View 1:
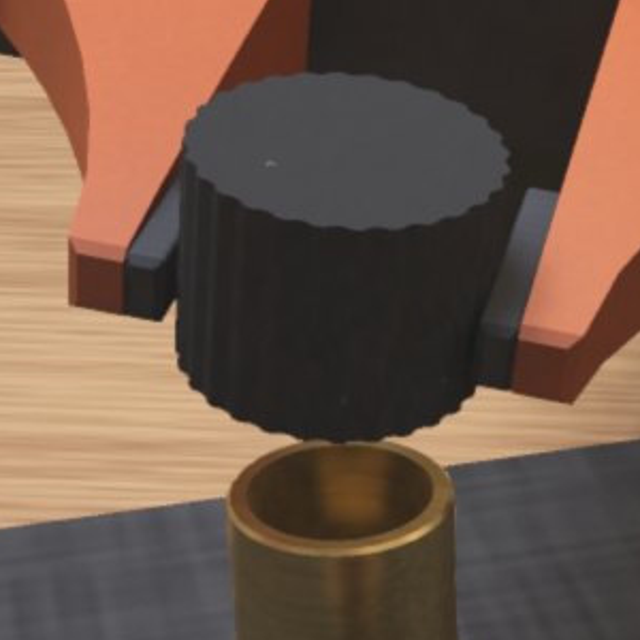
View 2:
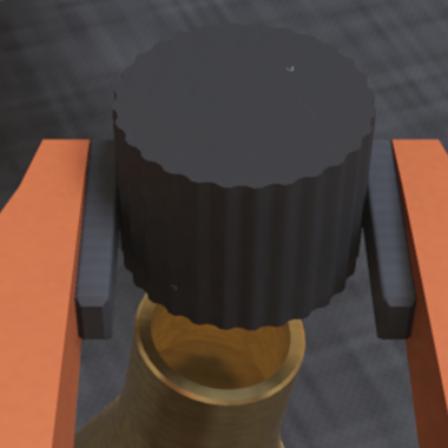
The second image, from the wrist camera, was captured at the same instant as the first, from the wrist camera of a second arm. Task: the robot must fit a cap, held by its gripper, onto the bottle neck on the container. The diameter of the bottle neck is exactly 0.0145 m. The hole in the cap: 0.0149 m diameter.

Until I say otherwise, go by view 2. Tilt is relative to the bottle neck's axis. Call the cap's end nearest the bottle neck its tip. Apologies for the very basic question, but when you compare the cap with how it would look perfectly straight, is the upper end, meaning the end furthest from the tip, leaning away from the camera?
Yes

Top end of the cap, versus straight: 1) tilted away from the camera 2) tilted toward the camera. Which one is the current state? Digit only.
1

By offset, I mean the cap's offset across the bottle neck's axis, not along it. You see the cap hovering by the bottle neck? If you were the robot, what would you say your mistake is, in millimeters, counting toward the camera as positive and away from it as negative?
-1.1 mm

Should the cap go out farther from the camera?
No

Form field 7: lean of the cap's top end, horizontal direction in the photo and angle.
Left, 9°

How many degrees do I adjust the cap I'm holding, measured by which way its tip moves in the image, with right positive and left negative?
-9°
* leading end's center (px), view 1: (329, 352)
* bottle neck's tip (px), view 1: (339, 490)
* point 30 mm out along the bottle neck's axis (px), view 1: (318, 32)
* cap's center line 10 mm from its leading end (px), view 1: (341, 208)
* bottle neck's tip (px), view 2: (221, 329)
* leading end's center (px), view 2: (239, 241)
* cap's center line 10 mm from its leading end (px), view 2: (242, 143)
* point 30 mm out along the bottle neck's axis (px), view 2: (288, 63)
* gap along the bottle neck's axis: 10.3 mm
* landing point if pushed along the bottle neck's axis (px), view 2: (220, 319)
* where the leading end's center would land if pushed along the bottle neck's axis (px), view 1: (336, 499)

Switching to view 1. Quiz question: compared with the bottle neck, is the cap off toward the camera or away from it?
Toward it
